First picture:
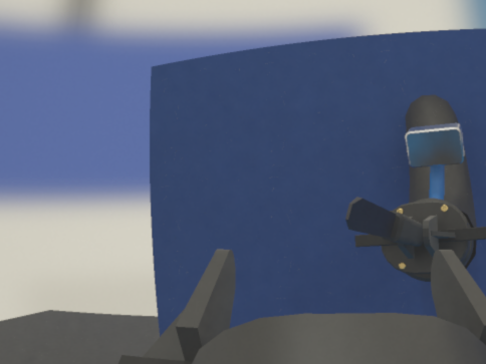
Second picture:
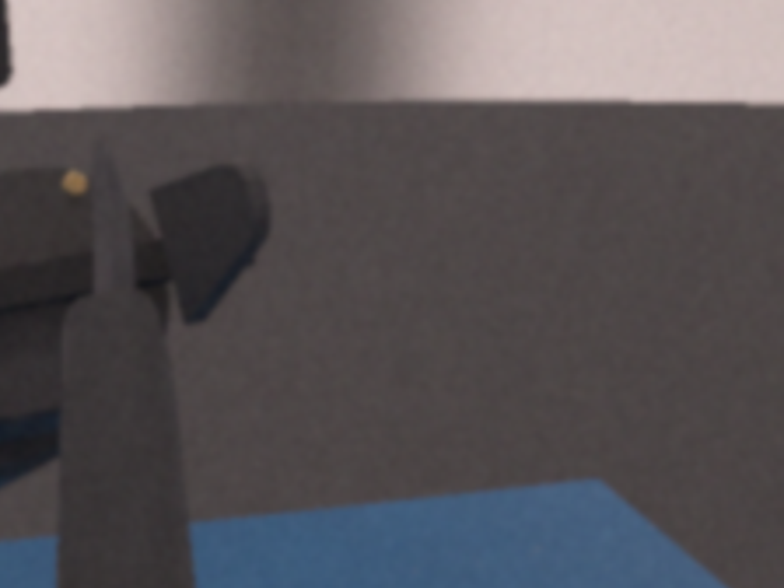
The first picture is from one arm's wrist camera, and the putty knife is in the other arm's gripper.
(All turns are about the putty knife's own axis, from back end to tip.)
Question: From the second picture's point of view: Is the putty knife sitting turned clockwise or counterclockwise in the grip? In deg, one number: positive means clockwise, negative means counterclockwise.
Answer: -17.6
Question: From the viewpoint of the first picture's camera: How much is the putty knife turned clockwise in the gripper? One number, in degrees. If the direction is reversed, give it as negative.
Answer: 17.6
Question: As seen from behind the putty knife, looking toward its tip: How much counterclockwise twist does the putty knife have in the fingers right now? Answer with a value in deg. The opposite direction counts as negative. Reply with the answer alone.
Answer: 17.6
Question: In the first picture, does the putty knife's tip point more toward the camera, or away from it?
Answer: toward
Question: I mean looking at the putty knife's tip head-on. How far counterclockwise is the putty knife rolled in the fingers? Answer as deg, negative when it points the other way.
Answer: -17.6
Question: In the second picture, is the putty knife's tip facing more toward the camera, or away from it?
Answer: away
